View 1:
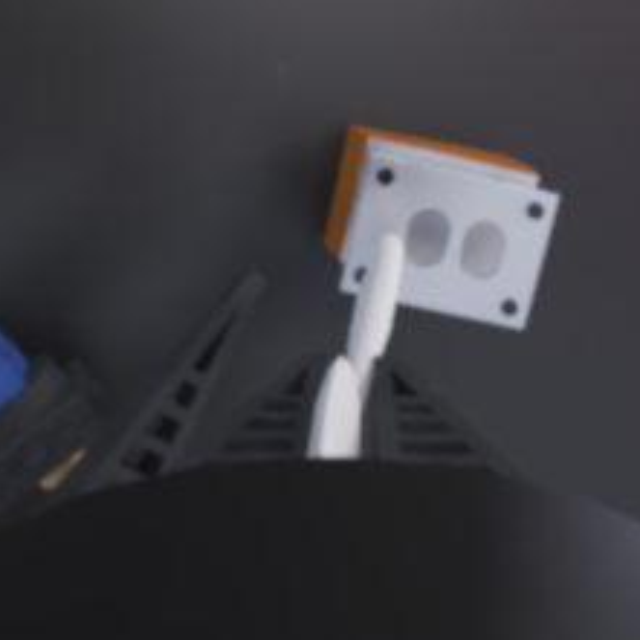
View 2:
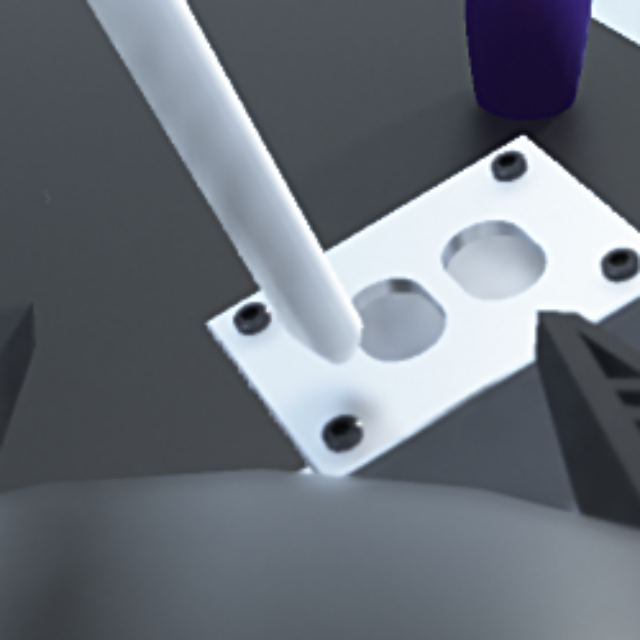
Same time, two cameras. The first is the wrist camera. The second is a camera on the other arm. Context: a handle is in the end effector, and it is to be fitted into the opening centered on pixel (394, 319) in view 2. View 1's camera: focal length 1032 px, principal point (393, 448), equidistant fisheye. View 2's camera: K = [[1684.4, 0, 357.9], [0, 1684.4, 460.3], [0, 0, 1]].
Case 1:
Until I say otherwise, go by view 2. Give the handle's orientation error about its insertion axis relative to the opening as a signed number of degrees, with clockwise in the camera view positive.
-11°

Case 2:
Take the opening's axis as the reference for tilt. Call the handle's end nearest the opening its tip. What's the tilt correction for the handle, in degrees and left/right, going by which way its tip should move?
4° left

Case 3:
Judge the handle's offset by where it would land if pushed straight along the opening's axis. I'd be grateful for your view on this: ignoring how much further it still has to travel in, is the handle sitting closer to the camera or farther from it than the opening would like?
closer

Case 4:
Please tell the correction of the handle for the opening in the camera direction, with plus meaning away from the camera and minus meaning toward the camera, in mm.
+7.2 mm

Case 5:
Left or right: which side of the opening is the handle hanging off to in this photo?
left

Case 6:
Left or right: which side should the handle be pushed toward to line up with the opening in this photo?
right
